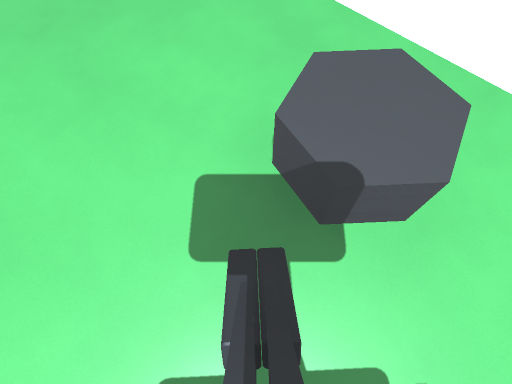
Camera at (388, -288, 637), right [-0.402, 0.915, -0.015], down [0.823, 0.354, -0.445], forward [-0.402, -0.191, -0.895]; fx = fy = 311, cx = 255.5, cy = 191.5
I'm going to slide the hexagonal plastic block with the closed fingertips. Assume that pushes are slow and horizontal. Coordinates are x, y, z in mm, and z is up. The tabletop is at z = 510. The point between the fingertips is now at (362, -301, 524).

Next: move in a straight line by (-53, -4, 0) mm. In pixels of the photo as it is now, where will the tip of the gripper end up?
(297, 146)

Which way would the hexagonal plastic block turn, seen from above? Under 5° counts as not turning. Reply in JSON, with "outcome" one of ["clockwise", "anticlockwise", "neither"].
{"outcome": "clockwise"}
